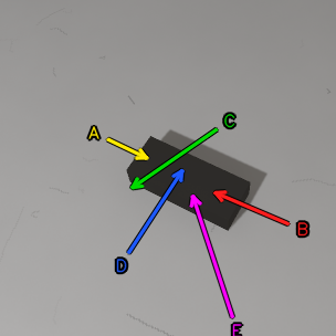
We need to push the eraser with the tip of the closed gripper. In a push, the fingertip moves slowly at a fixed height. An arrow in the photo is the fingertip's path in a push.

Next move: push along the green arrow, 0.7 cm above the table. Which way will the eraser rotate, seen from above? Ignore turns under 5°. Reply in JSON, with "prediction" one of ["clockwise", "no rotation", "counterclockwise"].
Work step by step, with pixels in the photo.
The push goes from [216, 129] to [132, 187].
In the photo, it goes mostly left.
The center of mass is at [188, 181].
The push's line passes above the center of mass.
Pushing left, above the center of mass, turns it counterclockwise.
Answer: {"prediction": "counterclockwise"}
